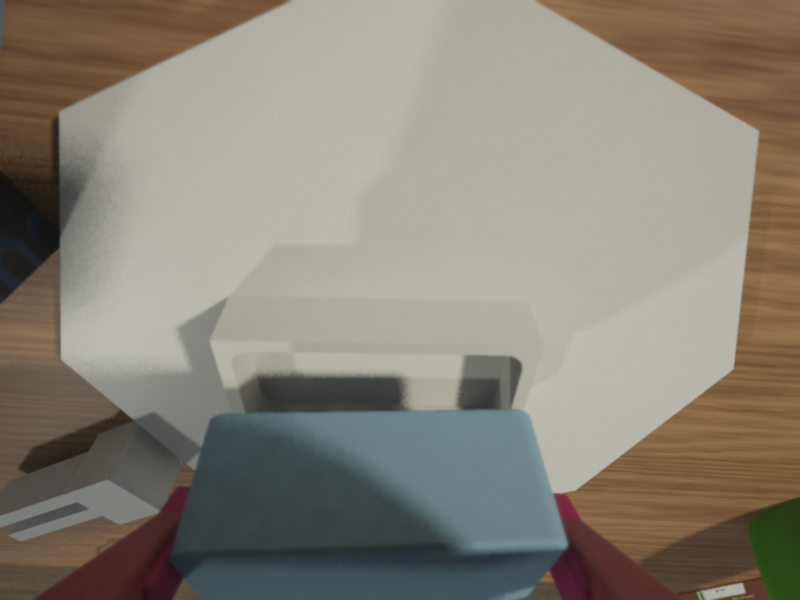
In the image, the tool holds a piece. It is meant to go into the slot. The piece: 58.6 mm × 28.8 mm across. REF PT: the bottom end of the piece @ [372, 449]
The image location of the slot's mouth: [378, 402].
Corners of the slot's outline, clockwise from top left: [227, 351], [526, 355], [501, 443], [253, 441]
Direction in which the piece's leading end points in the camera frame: [-0.05, -0.68, 0.73]
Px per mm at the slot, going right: 4.5
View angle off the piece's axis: 61°
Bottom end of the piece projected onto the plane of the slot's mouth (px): [374, 399]

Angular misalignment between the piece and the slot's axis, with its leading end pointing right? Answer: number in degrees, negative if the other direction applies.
-3

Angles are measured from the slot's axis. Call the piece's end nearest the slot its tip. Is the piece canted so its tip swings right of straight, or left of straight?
Left

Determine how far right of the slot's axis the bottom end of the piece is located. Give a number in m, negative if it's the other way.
-0.0008

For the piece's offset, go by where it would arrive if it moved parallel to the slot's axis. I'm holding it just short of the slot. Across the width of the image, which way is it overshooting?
To the left.

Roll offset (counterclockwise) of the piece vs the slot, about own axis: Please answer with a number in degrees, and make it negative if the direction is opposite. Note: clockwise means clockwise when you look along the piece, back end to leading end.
-1

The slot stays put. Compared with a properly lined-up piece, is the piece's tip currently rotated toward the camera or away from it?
The tip is rotated 4° toward the camera.

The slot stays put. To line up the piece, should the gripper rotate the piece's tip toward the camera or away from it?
Rotate the tip 4° away from the camera.

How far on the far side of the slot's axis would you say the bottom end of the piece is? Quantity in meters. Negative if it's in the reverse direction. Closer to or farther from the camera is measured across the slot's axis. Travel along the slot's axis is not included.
-0.0010

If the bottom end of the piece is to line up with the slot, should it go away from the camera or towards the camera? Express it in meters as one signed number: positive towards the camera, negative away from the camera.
-0.0010

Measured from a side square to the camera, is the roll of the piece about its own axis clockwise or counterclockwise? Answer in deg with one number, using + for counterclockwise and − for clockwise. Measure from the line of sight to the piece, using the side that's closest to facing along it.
-1
